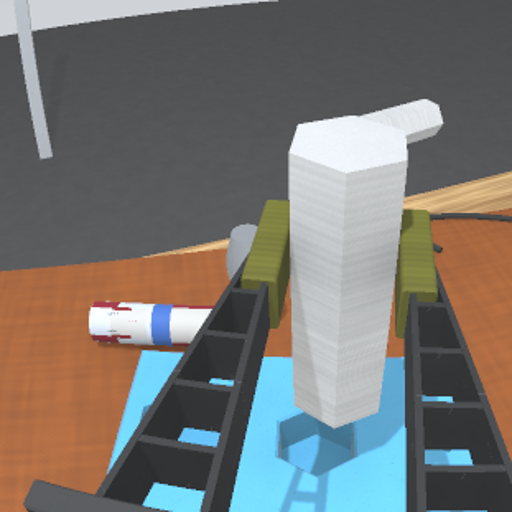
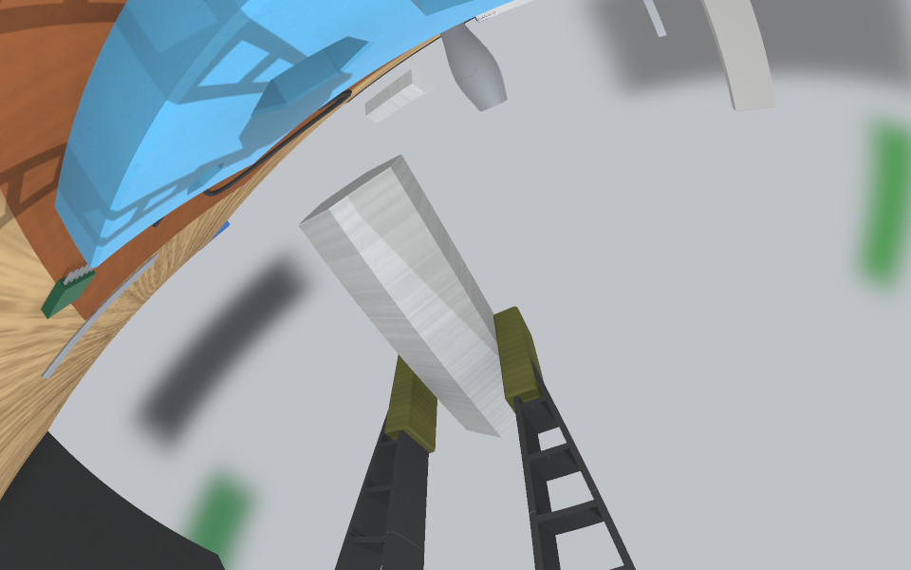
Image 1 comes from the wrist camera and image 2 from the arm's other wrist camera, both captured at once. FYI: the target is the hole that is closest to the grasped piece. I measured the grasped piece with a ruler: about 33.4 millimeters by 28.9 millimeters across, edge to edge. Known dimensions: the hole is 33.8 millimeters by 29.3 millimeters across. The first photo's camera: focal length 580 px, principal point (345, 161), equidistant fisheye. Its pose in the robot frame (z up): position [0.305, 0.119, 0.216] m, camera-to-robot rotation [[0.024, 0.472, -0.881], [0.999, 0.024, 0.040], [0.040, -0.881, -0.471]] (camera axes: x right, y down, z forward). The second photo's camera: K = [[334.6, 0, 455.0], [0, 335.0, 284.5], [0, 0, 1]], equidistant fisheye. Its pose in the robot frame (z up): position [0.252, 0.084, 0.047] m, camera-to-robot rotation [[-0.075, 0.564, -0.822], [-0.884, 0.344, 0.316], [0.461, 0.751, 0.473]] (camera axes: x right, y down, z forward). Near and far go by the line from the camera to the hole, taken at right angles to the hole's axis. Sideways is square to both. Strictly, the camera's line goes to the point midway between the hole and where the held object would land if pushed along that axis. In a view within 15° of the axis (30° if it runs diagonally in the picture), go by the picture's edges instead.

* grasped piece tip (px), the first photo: (337, 390)
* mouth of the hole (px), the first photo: (316, 438)
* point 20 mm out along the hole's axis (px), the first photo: (316, 408)
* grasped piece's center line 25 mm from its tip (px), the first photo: (340, 342)
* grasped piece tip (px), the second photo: (350, 187)
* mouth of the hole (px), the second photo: (311, 76)
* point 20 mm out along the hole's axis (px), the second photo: (351, 140)
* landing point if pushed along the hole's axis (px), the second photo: (290, 93)
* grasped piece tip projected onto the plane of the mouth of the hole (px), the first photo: (335, 438)

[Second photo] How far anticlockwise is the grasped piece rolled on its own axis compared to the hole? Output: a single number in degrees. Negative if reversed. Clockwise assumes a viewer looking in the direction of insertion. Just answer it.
-6

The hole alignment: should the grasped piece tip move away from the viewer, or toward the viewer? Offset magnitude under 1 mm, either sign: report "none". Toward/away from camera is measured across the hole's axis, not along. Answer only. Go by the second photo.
toward

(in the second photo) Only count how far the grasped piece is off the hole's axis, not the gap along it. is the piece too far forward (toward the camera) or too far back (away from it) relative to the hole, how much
too far back, 3 mm

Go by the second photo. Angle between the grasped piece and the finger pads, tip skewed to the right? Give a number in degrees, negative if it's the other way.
0
